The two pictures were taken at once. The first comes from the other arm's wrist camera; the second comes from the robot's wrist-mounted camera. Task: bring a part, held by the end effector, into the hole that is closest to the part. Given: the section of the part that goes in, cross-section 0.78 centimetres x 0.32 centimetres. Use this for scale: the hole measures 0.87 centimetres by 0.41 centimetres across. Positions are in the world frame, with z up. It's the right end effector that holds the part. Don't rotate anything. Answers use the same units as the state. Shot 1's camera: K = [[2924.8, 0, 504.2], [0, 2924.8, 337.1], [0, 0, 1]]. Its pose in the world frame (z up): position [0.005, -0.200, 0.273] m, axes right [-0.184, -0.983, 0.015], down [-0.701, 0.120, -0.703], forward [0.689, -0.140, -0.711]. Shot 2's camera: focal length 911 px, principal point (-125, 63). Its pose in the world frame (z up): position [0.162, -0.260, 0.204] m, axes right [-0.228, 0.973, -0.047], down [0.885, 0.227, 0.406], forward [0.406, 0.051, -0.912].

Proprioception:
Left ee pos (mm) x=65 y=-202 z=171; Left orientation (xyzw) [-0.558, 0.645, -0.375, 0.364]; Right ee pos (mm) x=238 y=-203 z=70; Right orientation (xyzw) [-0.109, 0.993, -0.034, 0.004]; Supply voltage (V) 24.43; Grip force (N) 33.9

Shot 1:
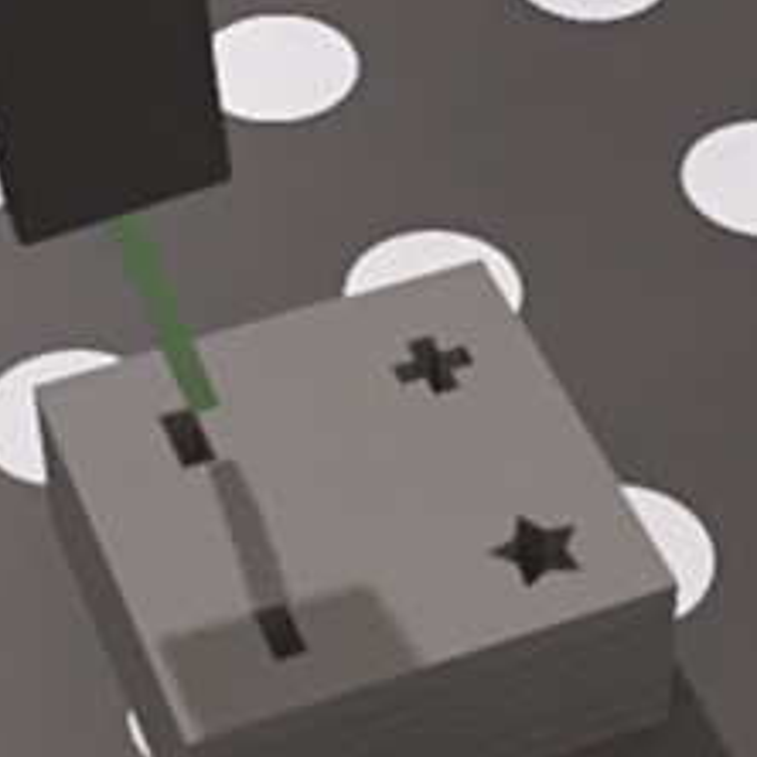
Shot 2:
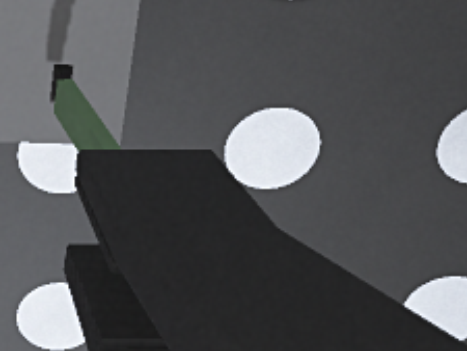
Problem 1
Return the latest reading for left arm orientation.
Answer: [-0.558, 0.645, -0.375, 0.364]
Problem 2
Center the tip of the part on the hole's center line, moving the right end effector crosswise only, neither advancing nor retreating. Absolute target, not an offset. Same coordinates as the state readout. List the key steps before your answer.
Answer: Now at x=238 y=-203 z=70
Move by x=1 y=1 z=0
x: 238 + 1 = 239
y: -203 + 1 = -202
z: 70 + 0 = 70
=> x=239 y=-202 z=70
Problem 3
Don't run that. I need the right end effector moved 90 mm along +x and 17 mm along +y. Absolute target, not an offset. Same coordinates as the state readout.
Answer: x=328 y=-186 z=70
